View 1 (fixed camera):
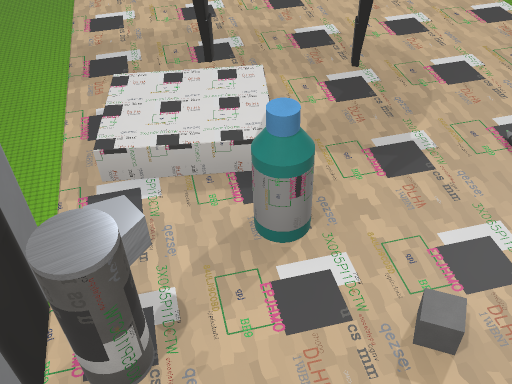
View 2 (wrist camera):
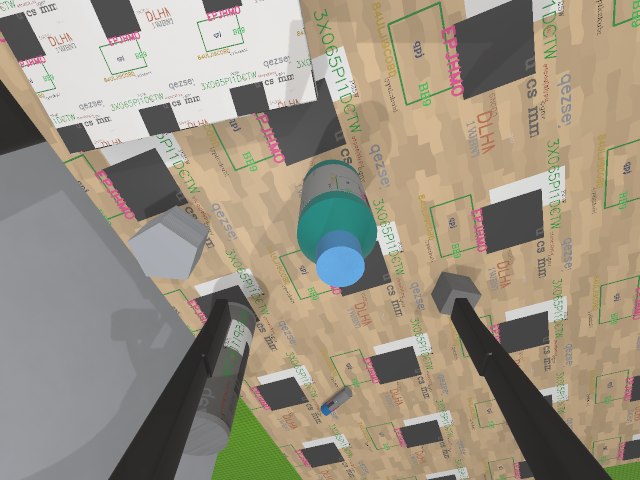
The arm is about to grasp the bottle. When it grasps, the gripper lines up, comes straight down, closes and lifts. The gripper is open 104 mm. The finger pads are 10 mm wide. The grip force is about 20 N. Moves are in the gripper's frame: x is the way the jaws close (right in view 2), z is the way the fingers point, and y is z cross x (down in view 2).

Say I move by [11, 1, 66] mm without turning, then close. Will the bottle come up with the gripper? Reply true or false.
true
